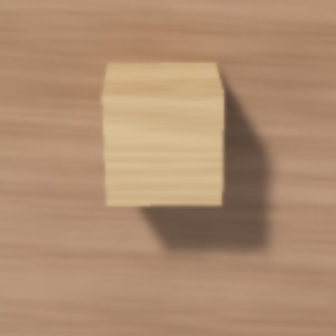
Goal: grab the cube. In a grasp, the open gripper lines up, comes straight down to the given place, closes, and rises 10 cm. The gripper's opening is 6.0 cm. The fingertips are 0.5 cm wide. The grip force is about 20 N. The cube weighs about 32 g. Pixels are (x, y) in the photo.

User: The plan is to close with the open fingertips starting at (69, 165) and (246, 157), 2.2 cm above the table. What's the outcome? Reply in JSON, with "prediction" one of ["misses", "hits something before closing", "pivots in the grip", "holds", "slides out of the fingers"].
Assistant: {"prediction": "holds"}
